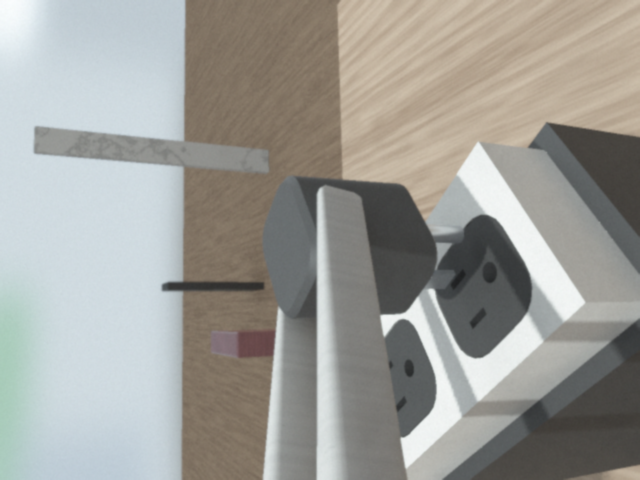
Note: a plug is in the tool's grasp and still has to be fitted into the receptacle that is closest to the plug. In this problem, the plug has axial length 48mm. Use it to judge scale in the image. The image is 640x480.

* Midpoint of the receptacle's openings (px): (477, 286)
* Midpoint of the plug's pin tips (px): (449, 249)
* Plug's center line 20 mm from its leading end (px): (386, 248)
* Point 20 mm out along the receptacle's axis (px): (412, 286)
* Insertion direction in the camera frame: [0.91, 0.03, 0.42]
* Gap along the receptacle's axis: 3 mm
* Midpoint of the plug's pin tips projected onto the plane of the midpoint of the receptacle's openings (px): (457, 249)
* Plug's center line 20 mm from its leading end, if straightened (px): (385, 247)

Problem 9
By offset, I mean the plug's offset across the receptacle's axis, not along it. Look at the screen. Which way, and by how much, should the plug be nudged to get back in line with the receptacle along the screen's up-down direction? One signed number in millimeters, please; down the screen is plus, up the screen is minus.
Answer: +10 mm

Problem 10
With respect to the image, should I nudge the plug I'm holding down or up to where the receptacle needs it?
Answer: down

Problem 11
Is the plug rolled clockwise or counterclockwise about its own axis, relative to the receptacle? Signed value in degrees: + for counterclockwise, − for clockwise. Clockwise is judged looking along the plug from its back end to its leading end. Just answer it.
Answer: 1.0

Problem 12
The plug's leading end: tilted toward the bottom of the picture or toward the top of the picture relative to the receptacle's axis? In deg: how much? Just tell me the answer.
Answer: 0.7° up

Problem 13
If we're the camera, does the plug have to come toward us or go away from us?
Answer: toward us
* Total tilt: 0.8°
